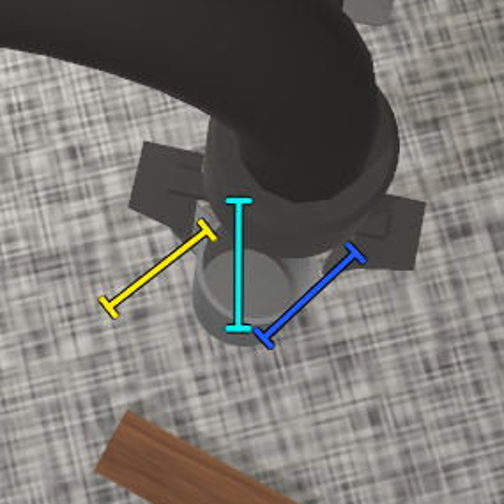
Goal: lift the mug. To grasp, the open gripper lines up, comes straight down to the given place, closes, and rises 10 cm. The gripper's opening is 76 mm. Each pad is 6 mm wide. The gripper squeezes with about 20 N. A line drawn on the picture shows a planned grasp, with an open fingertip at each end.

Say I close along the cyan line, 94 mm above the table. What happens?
It's held firmly, and lifts cleanly.
